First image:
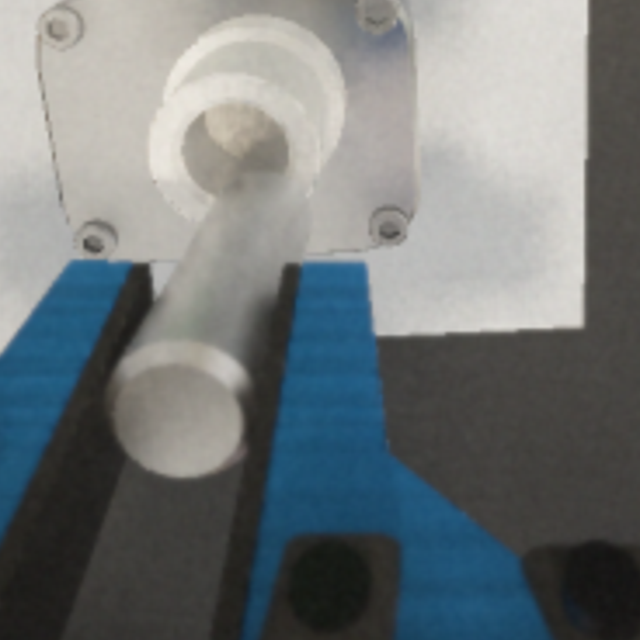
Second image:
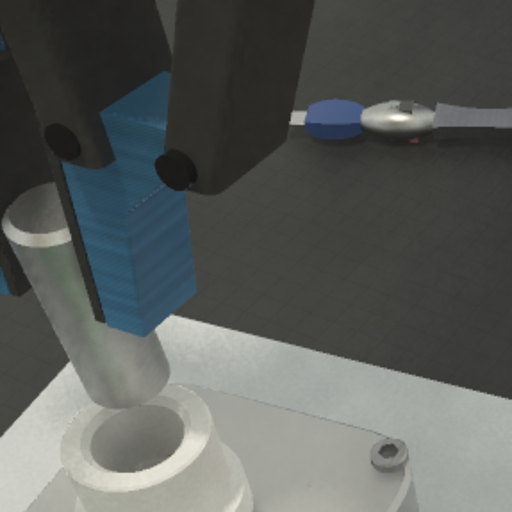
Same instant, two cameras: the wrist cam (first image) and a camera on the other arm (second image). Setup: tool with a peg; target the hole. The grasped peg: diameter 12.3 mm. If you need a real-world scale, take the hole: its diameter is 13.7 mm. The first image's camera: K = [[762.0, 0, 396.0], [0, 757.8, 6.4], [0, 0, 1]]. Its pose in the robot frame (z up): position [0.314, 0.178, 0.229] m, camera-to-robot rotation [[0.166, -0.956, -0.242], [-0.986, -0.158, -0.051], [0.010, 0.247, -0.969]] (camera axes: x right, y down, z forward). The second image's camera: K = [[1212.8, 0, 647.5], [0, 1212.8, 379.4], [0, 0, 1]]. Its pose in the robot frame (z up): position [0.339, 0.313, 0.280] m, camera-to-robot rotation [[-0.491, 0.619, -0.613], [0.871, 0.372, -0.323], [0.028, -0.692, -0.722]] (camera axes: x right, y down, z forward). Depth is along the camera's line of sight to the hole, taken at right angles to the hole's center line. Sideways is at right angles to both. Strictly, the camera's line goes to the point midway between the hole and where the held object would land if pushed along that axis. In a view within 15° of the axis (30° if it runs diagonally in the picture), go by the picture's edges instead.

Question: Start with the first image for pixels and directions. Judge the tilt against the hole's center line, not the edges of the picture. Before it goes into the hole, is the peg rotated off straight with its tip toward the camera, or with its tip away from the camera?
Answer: It's rotated with its tip away from the camera.
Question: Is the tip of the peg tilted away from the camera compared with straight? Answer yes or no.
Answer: yes
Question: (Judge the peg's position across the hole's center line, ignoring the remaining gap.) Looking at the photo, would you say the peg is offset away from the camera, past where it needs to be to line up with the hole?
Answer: Yes
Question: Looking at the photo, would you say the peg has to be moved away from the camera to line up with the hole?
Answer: No
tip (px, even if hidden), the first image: [264, 213]
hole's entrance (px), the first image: [233, 156]
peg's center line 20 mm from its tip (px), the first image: [225, 306]
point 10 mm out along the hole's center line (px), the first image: [216, 195]
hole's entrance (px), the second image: [135, 433]
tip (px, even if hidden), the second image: [130, 382]
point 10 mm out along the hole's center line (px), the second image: [116, 387]
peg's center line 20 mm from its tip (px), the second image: [88, 291]
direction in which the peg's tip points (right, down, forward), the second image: [-0.03, 0.64, 0.77]
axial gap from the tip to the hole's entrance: 3.6 mm
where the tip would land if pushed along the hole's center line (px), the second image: [137, 398]
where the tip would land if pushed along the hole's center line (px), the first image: [268, 199]
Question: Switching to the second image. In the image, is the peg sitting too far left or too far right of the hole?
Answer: Right
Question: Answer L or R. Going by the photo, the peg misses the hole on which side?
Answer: R
